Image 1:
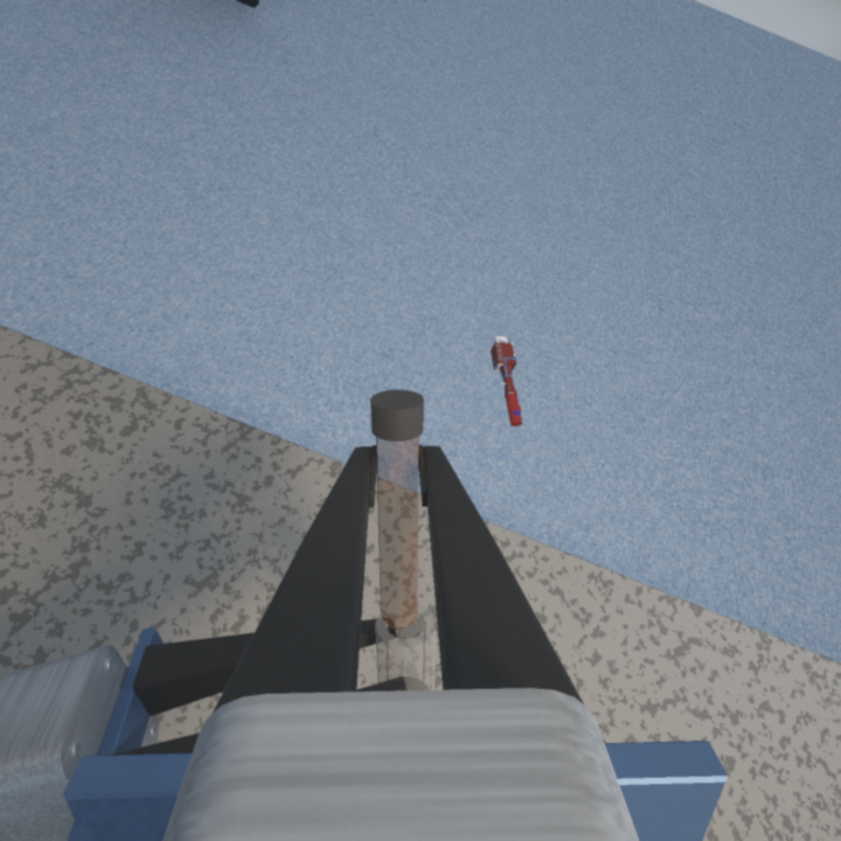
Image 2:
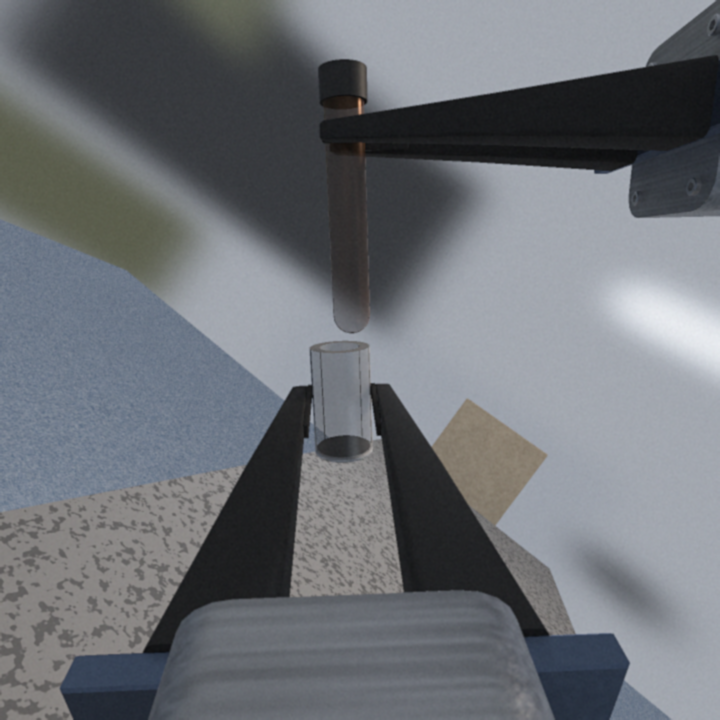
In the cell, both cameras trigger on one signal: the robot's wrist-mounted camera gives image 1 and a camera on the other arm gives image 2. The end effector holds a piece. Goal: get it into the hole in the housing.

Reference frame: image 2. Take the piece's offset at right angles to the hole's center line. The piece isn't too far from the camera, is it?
No, it isn't.
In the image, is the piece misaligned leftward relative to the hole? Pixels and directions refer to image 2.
No
